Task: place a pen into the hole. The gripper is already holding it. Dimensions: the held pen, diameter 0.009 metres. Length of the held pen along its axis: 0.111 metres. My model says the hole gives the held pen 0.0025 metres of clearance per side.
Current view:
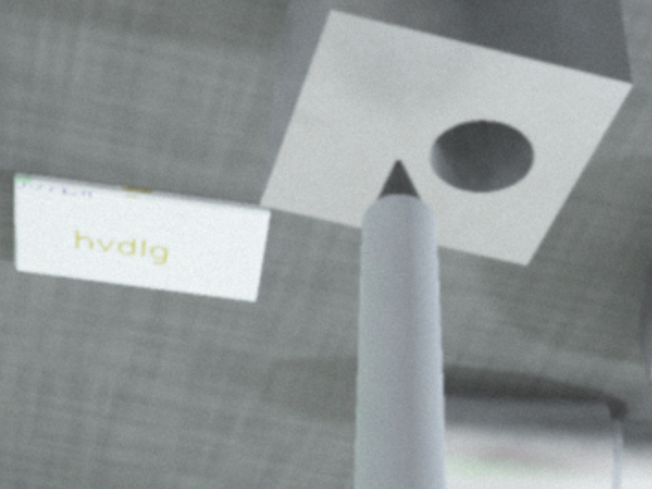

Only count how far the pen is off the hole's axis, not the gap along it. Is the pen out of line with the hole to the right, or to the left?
left

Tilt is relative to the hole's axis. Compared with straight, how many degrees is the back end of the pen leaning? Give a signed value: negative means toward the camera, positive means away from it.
-9°

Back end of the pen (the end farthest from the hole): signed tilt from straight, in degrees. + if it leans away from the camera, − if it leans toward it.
-9°

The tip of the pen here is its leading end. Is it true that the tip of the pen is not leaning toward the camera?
Yes

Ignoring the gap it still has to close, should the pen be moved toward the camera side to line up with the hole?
No

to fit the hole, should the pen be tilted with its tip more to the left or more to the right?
right

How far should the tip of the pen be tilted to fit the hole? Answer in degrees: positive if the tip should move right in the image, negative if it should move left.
+2°

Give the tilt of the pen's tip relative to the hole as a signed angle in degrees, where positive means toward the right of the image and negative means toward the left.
-2°
